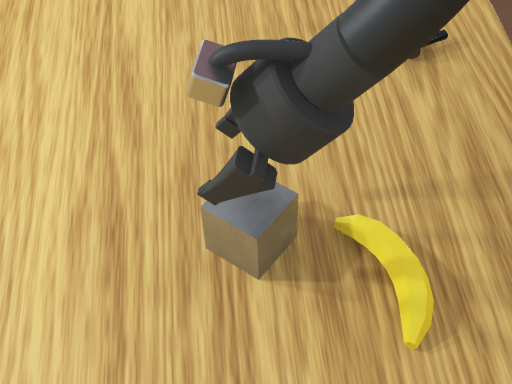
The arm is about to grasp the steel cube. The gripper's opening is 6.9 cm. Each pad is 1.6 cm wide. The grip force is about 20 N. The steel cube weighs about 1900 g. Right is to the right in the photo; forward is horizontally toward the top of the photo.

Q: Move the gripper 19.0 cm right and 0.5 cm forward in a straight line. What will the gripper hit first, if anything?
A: Nothing
